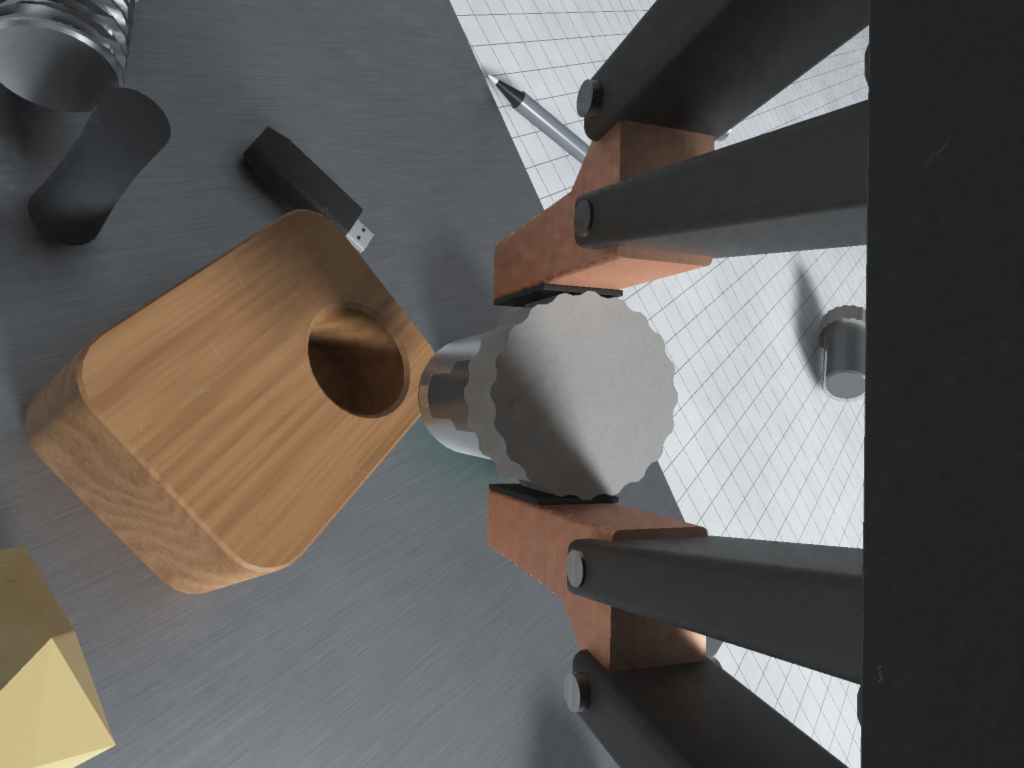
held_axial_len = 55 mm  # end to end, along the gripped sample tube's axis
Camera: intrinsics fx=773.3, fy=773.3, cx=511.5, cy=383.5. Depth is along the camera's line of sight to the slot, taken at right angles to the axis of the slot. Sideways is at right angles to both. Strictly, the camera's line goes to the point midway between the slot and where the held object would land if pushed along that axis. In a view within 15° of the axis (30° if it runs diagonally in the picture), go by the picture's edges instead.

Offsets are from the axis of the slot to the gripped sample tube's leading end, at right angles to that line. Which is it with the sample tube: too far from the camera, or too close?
Too far from the camera, 6.3 mm.
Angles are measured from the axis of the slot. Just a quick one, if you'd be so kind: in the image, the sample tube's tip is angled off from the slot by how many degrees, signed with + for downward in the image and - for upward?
-5°
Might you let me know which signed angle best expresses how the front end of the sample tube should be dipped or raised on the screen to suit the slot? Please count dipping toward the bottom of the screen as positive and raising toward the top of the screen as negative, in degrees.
+5°
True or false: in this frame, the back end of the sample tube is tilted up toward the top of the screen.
False
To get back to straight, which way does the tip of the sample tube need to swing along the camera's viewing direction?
Toward the camera
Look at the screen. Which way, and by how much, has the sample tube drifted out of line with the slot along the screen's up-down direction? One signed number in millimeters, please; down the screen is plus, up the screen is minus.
+18.6 mm
